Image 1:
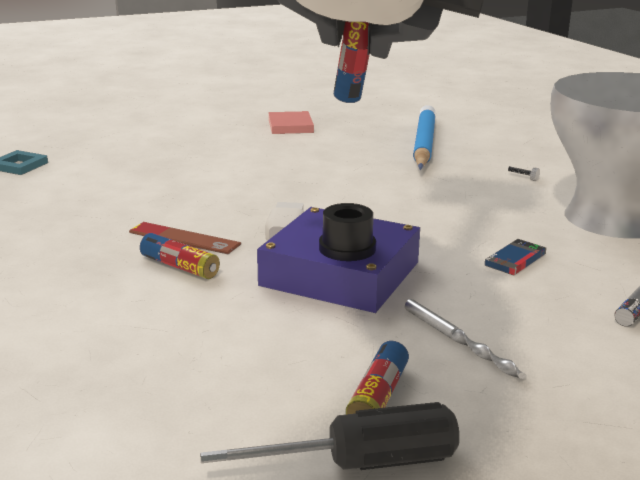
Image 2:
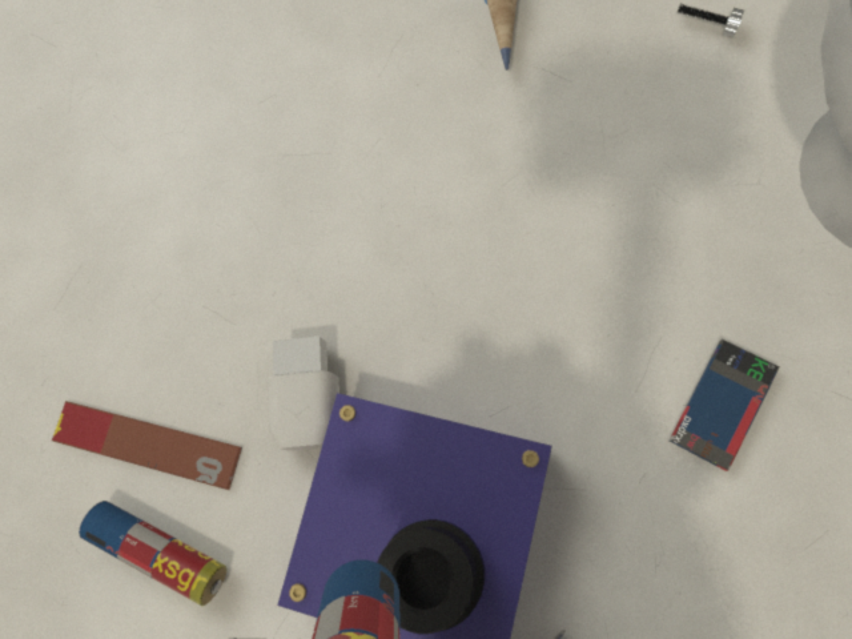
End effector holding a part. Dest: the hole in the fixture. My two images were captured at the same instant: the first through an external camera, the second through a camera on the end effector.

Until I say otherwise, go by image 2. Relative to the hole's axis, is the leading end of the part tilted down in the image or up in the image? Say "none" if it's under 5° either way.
up
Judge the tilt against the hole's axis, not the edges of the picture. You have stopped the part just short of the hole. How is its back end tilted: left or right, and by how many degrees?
Right, 10°
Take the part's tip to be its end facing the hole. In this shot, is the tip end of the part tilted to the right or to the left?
It's tilted to the left.
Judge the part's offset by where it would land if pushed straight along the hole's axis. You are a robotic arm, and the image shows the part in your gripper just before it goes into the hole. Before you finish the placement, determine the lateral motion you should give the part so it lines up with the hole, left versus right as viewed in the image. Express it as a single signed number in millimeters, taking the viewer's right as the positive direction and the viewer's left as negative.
+2.3 mm
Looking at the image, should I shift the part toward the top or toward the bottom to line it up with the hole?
Shift it toward the bottom of the image.
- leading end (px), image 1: (347, 95)
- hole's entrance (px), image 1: (348, 212)
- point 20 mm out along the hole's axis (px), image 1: (349, 176)
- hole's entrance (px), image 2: (422, 580)
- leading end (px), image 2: (361, 596)
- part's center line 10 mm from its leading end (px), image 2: (358, 619)
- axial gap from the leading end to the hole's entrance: 6.19 cm
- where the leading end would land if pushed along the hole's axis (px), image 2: (414, 568)
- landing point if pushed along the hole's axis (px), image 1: (344, 209)
